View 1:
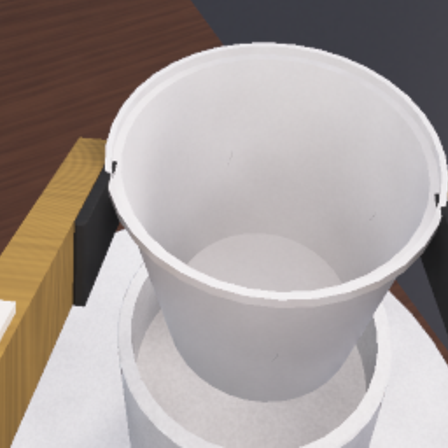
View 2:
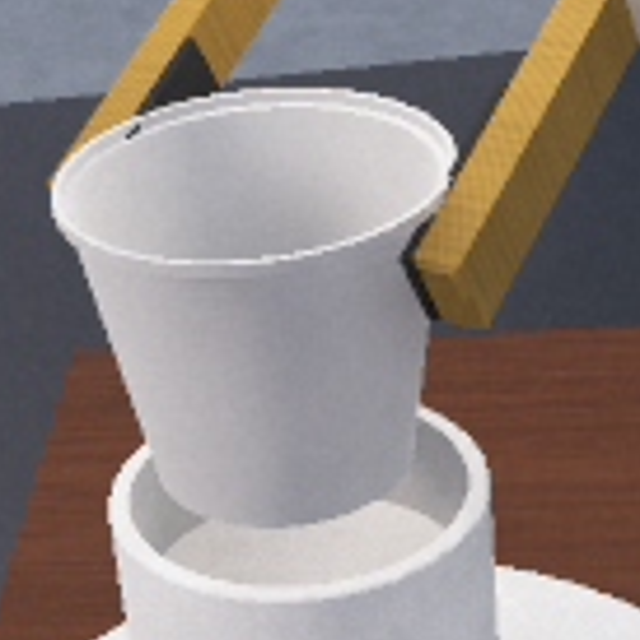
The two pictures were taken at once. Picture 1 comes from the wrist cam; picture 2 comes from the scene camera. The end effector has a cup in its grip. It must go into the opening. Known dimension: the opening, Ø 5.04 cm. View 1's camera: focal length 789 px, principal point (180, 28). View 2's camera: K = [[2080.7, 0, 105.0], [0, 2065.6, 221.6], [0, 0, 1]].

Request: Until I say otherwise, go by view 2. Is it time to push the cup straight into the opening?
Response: Yes. It's lined up and straight, so slide it straight in.
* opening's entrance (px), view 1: (253, 325)
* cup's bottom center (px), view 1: (260, 309)
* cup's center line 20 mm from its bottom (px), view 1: (265, 248)
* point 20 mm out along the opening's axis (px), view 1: (257, 268)
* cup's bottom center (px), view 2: (284, 453)
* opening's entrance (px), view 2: (296, 484)
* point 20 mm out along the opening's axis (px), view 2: (284, 369)
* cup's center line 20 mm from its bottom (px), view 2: (271, 336)
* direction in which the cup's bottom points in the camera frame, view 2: [0.14, 0.89, 0.44]
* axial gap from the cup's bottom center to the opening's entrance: 5.5 mm
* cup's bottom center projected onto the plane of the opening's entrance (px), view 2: (288, 484)
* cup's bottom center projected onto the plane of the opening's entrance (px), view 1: (259, 324)

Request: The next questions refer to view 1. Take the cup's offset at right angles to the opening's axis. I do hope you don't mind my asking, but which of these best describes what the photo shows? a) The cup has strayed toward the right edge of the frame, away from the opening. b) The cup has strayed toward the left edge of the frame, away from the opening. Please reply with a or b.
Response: a

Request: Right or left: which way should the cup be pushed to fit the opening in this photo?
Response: It should be pushed to the left.

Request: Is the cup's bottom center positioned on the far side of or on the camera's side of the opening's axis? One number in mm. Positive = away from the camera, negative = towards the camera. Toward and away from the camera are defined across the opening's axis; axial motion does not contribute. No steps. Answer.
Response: 0.4
